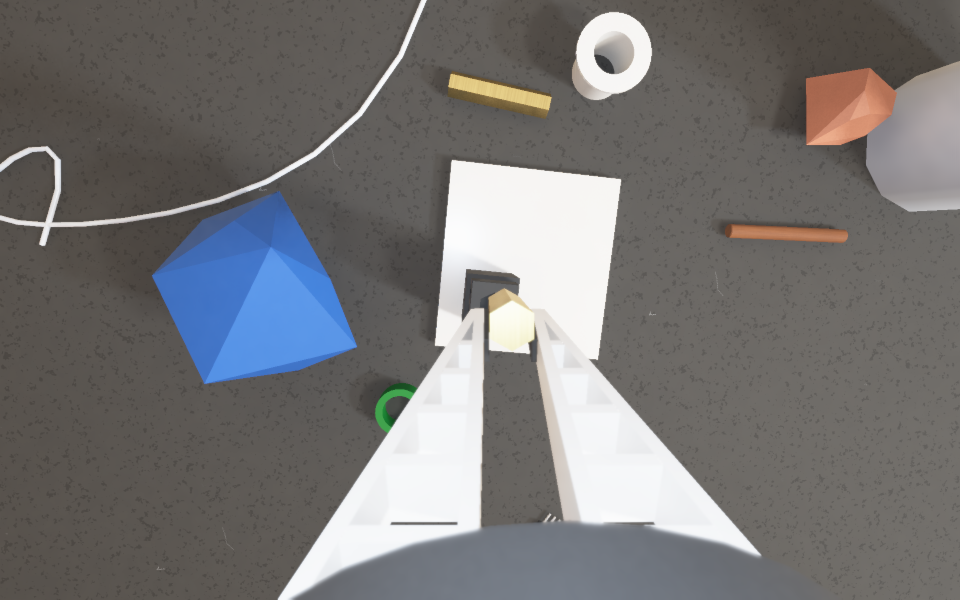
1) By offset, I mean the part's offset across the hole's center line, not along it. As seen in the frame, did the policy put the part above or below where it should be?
Above
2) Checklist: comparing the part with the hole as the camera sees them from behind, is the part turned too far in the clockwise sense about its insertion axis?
No
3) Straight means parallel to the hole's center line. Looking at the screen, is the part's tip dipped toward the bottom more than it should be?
Yes
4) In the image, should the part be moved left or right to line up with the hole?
Left
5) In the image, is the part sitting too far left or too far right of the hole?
Right
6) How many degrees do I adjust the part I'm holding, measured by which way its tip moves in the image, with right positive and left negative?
-3.2°
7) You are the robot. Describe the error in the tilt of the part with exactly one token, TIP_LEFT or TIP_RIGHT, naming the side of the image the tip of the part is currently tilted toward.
TIP_RIGHT
